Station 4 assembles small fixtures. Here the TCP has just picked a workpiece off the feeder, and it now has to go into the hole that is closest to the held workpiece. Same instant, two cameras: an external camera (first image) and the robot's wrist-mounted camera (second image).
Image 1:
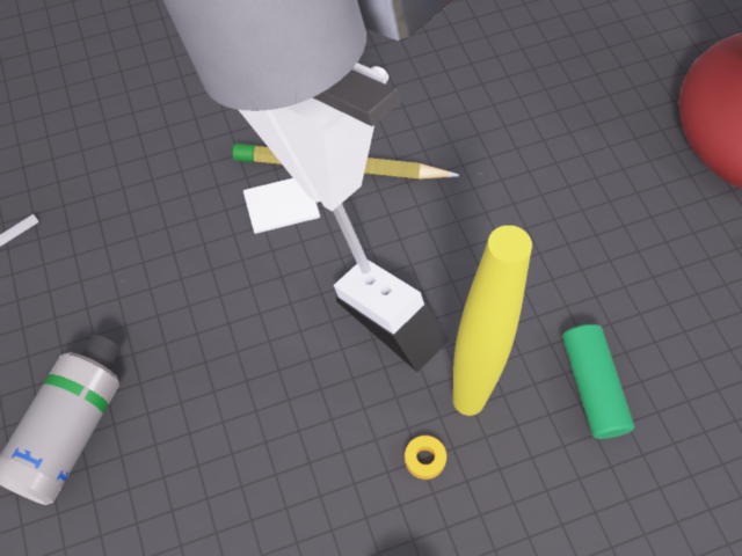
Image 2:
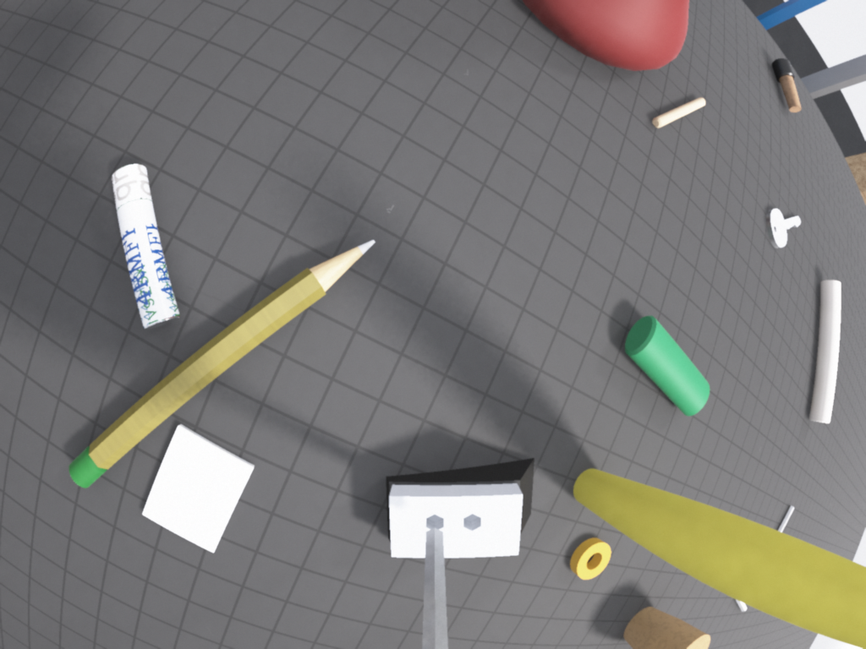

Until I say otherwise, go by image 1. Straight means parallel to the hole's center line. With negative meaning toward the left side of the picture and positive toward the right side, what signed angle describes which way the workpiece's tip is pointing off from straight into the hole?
+3°
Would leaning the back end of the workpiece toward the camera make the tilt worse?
Yes
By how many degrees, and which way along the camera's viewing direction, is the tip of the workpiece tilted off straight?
2° away from the camera
